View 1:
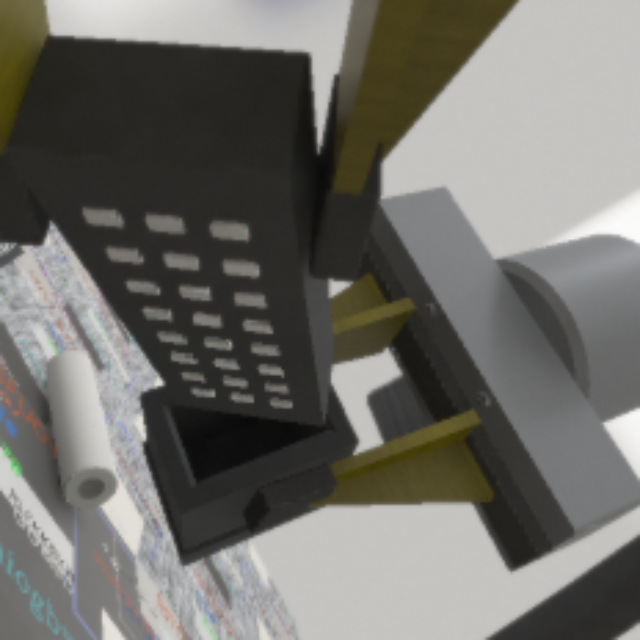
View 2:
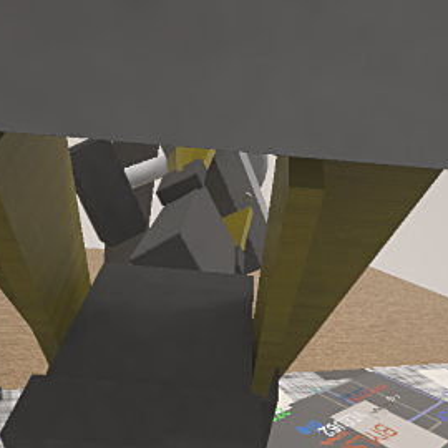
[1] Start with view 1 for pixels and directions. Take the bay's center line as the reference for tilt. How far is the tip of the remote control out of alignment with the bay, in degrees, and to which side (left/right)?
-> 8.6 degrees, right
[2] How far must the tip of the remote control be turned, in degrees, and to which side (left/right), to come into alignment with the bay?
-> 8.6 degrees, left
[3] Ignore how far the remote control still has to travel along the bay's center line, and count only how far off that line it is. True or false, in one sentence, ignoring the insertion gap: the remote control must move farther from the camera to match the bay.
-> True, it must move farther from the camera.
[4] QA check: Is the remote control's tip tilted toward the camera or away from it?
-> The tip is tilted 6.5° away from the camera.
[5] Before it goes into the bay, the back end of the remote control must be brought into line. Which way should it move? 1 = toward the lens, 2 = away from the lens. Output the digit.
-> 2
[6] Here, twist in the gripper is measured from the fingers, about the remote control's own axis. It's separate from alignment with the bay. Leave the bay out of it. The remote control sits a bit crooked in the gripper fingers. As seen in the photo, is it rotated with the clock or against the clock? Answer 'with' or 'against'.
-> with
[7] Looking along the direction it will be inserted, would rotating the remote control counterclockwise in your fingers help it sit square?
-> Yes
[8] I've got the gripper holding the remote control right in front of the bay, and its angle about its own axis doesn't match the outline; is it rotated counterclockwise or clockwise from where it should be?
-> It's rotated 32.7° clockwise from where it should be.
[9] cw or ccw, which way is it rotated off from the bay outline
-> cw
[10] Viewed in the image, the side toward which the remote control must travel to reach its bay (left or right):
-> Left
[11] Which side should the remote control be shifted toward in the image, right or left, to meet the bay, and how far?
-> Left, 1.1 mm
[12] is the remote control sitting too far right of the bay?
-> yes
